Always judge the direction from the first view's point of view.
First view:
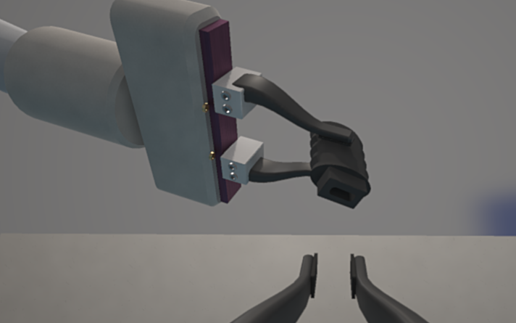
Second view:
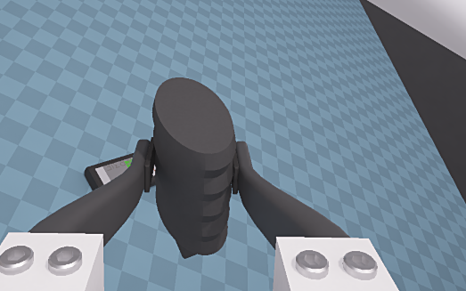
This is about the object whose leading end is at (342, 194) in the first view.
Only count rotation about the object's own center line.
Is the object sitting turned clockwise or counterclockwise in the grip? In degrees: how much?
Clockwise, 24 deg
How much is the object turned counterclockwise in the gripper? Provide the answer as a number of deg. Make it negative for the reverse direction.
-24
